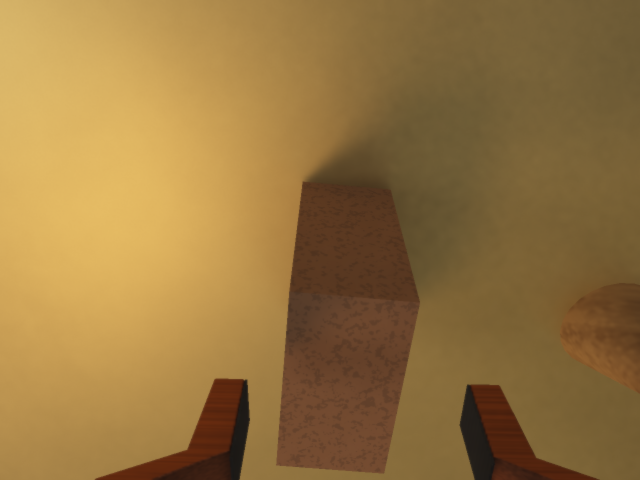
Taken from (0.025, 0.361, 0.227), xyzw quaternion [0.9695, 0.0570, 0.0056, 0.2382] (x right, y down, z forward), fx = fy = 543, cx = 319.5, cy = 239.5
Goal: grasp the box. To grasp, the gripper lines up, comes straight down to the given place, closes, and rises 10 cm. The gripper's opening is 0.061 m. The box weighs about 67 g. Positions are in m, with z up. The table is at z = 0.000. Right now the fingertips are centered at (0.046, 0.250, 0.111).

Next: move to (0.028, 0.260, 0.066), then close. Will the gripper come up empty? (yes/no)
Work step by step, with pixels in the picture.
Open fingertips: (215, 279) and (390, 283)
Their height above the table: 0.066 m
Way in: a finger hits the box at (402, 304).
Answer: yes
